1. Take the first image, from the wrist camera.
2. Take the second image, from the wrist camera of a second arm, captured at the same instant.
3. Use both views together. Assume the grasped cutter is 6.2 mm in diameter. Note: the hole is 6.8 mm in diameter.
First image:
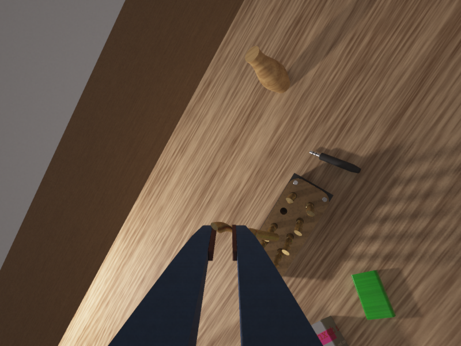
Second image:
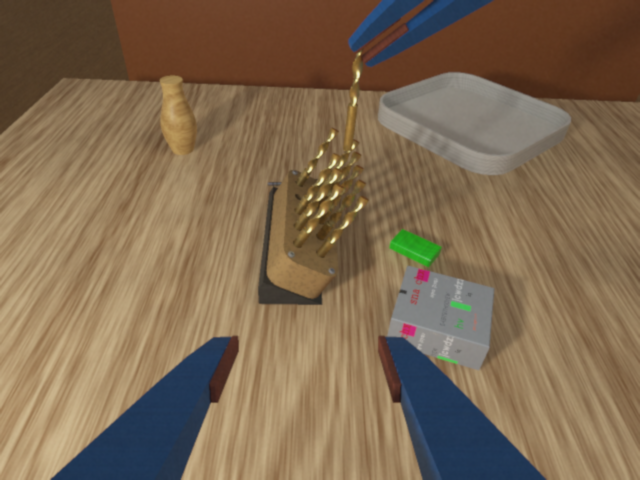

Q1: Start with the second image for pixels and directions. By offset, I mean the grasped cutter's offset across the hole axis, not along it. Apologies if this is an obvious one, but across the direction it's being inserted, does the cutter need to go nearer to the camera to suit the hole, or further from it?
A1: further
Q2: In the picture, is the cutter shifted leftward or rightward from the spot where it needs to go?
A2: It's shifted rightward.
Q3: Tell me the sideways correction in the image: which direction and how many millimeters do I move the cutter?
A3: Left, 9.1 mm
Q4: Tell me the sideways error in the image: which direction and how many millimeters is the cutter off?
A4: Right, 9.1 mm
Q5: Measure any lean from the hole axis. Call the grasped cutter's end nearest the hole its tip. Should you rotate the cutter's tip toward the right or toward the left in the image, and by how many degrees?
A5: Toward the left, 26°
